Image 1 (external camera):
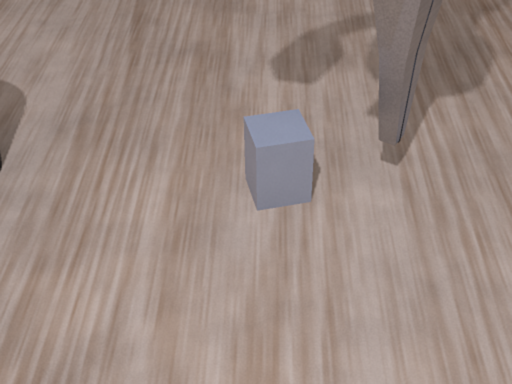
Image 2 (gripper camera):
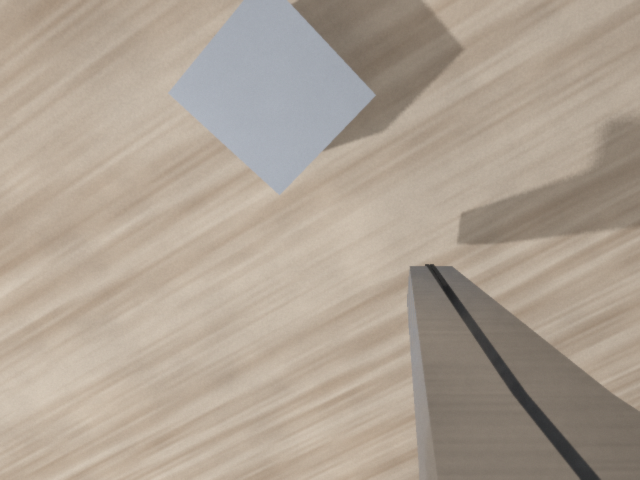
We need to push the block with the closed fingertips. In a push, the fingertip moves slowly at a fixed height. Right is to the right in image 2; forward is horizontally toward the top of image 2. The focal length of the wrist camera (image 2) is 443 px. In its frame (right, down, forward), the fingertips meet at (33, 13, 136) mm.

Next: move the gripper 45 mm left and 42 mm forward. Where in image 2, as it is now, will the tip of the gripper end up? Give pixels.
(277, 143)

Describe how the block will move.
It slides, and turns clockwise by about 30° (seen from above).

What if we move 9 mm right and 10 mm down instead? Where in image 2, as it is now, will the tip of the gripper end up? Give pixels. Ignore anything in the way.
(448, 267)

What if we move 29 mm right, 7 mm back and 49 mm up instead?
(617, 409)

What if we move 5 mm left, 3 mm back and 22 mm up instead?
(427, 326)
